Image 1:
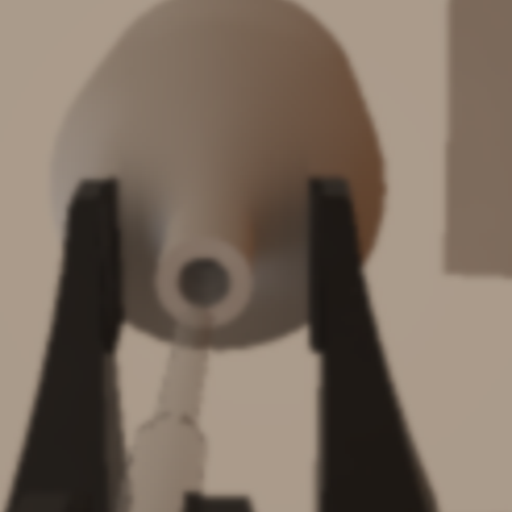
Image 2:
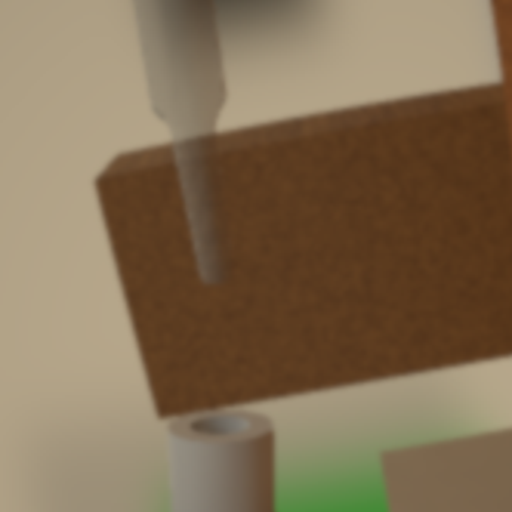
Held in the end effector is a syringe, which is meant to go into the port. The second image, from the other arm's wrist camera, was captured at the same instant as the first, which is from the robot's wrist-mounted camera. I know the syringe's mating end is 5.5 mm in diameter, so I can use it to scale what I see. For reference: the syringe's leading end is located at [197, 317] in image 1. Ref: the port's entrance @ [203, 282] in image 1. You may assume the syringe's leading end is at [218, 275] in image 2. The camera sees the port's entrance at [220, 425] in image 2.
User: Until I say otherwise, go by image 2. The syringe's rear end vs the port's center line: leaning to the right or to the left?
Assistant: Left
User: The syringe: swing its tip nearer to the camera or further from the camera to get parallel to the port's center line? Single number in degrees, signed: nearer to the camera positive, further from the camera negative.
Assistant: 19
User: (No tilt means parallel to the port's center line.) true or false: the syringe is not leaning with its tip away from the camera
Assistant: false
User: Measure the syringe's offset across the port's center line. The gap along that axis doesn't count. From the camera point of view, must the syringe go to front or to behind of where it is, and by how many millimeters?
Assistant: To front, 1.8 mm
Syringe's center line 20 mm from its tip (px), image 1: [175, 422]
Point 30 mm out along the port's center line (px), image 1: [193, 360]
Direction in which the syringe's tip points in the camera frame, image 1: [0.09, -0.59, 0.80]
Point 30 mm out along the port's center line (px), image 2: [214, 197]
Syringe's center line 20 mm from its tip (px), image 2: [194, 131]
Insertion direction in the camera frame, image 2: [0.00, 0.97, 0.25]
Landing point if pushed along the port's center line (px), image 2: [222, 420]
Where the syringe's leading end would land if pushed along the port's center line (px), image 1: [204, 270]
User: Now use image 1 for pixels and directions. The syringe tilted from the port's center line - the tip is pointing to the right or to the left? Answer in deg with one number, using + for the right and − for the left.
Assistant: 2
